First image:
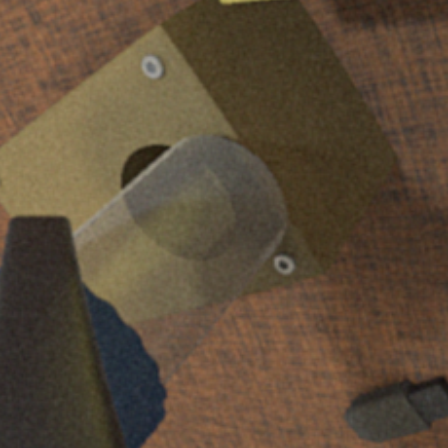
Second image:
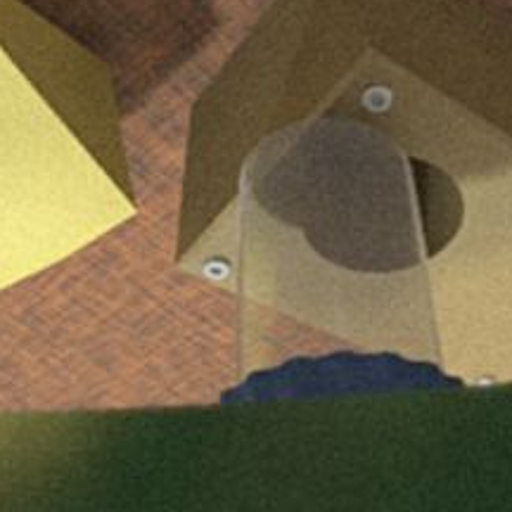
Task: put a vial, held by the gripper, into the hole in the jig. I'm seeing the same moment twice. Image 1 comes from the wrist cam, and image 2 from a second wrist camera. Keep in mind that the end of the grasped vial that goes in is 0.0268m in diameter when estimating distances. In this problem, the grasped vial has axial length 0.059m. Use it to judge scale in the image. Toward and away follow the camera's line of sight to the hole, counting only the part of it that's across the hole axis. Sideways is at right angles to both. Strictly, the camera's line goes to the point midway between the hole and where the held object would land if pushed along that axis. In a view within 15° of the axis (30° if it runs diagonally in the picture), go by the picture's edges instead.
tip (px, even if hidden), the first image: (224, 196)
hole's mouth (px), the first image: (175, 204)
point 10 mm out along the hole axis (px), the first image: (148, 231)
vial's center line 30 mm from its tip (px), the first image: (132, 293)
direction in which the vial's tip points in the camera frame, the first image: [0.63, -0.53, 0.56]
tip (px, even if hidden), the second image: (325, 181)
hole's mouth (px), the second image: (383, 217)
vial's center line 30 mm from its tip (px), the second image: (336, 334)
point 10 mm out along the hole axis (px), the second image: (389, 262)
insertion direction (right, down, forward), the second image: [-0.03, -0.73, 0.69]
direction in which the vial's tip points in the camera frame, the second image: [-0.03, -0.73, 0.69]
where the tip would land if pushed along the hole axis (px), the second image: (325, 175)
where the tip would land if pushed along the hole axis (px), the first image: (227, 193)
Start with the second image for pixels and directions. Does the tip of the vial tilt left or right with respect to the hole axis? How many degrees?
0°
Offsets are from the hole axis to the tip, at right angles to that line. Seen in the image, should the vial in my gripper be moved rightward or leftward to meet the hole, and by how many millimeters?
Rightward, 8.6 mm
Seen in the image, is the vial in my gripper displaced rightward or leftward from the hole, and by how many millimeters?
Leftward, 8.6 mm
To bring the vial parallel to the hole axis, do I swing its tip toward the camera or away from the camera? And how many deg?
0°
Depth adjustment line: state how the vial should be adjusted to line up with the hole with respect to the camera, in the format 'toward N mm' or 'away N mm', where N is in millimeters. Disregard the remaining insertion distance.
away 10.7 mm
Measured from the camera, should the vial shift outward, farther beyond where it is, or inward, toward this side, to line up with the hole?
Outward
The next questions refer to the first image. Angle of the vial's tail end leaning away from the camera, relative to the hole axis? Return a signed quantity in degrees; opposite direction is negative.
0
